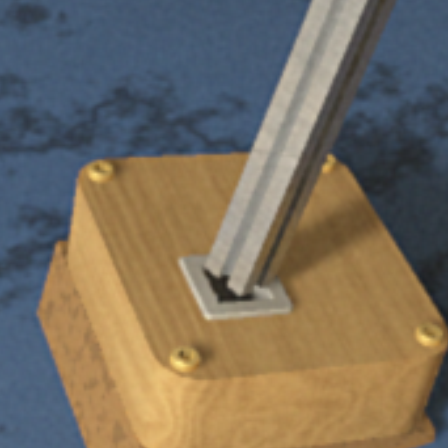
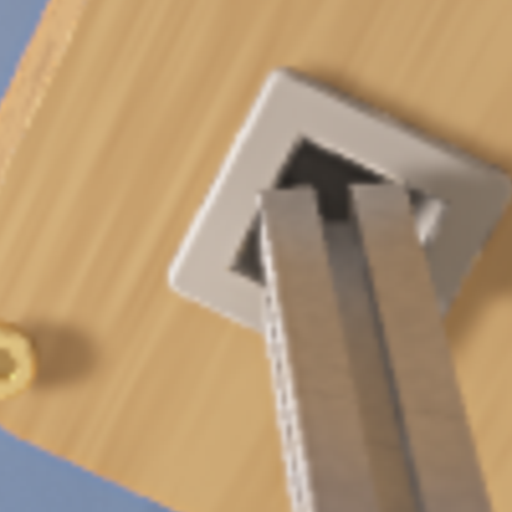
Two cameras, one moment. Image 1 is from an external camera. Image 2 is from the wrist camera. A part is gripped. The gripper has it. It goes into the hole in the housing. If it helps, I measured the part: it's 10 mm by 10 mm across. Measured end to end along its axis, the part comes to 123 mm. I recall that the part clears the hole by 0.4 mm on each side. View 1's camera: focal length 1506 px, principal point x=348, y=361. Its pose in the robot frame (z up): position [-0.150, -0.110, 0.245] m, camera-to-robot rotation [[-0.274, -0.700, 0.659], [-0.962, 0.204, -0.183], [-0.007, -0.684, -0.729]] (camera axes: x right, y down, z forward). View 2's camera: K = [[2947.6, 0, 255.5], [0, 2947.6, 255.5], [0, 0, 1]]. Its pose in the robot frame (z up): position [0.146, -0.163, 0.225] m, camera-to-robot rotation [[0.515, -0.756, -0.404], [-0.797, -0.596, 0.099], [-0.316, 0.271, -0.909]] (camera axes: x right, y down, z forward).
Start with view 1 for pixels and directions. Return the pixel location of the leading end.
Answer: x=238, y=275

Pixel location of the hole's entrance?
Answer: x=236, y=282

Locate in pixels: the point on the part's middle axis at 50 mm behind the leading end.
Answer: x=329, y=60

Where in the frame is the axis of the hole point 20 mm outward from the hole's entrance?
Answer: x=255, y=202

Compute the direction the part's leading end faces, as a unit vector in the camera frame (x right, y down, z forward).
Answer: [-0.37, 0.75, 0.55]

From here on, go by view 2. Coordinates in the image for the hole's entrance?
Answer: x=338, y=236

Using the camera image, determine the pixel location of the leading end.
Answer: x=333, y=251

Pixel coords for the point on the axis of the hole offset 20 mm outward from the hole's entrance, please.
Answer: x=317, y=358

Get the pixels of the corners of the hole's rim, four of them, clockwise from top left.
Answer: x=303, y=138, x=443, y=206, x=373, y=332, x=235, y=266

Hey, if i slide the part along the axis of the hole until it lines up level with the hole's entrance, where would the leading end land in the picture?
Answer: x=335, y=240

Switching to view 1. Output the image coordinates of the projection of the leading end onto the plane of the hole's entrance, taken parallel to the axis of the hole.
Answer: x=236, y=283

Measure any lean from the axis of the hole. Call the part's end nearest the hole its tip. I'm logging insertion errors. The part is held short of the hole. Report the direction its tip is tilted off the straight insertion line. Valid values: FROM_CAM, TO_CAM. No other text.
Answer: TO_CAM

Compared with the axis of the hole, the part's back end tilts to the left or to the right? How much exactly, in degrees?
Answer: Right, 8°

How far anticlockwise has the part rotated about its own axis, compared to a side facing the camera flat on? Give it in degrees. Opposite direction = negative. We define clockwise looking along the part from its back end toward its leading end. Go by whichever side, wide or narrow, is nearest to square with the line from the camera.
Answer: -29

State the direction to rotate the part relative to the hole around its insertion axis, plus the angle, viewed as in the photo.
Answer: clockwise, 27°

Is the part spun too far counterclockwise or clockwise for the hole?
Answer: Counterclockwise

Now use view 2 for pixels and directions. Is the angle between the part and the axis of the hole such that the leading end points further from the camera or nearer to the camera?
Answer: Nearer
